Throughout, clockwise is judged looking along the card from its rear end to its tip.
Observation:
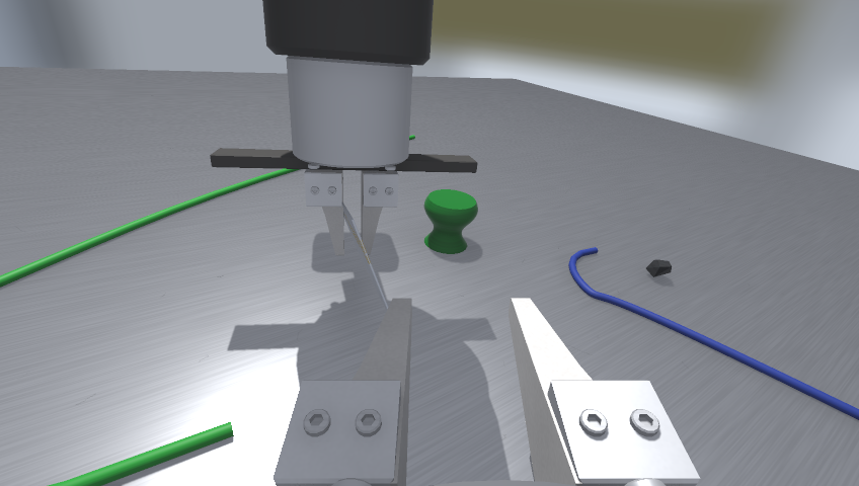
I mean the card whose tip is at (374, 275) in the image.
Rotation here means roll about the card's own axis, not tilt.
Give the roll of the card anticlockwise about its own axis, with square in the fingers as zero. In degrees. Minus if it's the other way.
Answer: -20
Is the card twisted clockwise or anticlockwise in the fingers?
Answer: Clockwise
